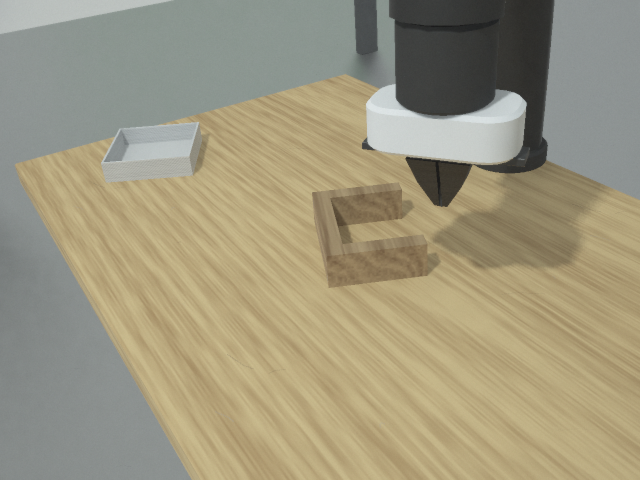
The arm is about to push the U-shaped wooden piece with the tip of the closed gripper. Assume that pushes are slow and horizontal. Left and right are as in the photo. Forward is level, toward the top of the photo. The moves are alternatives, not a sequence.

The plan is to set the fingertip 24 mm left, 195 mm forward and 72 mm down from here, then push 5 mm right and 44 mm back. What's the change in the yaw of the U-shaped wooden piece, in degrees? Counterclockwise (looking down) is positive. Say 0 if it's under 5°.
-12

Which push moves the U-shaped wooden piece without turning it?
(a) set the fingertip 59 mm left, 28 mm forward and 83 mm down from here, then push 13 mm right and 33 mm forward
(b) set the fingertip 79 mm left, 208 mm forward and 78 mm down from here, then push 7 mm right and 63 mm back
(b)

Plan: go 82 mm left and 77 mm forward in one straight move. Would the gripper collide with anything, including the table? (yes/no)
no

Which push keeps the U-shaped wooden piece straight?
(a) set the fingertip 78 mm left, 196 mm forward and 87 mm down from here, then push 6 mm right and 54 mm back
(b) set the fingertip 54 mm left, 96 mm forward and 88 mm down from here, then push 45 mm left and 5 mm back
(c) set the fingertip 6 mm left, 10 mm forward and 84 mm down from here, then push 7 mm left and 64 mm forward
(a)

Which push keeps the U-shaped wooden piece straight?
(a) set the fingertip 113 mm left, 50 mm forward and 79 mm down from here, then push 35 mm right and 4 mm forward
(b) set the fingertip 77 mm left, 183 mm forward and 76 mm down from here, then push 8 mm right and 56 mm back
(b)

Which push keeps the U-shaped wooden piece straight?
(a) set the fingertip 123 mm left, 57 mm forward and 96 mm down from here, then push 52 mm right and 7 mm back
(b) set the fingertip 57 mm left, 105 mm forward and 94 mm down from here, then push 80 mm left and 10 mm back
(b)
